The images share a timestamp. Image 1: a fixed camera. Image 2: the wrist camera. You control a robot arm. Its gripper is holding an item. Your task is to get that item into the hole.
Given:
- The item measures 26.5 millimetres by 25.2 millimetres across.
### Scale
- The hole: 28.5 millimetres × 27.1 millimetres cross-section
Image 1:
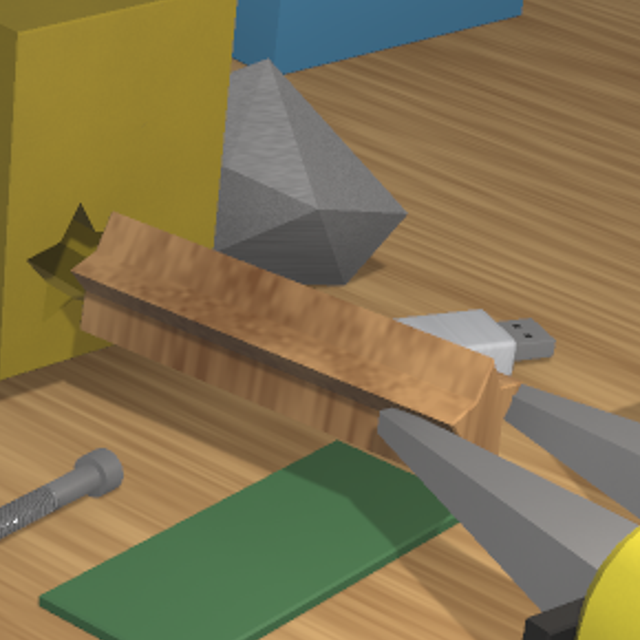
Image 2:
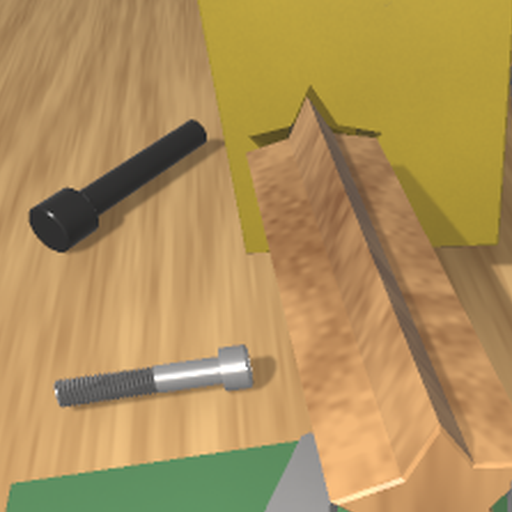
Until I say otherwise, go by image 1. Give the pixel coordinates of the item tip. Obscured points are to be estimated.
(106, 270)
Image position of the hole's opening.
(76, 264)
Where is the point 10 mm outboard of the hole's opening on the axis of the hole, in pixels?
(105, 281)
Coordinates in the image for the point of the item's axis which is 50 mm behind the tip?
(296, 346)
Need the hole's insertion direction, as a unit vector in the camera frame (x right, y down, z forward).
[-0.61, -0.43, 0.67]
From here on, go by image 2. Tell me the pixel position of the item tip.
(314, 165)
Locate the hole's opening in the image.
(317, 156)
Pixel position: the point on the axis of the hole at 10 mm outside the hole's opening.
(315, 178)
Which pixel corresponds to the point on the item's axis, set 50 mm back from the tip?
(364, 302)
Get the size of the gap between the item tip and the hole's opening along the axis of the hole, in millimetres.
10.1 mm
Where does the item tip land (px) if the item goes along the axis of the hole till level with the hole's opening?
(316, 143)
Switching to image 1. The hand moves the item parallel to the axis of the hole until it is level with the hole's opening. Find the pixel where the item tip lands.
(76, 253)
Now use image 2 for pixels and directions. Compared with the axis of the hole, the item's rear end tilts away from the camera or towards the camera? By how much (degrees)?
towards, 2°
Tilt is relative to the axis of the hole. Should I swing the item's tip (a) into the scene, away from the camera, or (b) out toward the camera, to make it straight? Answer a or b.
b
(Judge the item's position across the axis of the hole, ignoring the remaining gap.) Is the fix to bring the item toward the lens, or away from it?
Away from the lens, 2.8 mm.
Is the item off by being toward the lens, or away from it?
Toward the lens, 2.8 mm.
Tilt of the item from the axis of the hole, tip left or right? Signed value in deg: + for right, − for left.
-12
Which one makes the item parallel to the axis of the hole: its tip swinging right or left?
right
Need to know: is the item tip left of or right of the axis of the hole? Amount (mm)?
left, 0.6 mm
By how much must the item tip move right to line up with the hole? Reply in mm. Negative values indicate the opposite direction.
0.6
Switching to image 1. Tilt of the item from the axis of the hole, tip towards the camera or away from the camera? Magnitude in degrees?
towards, 10°
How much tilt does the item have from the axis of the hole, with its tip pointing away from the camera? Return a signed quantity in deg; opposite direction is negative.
-10
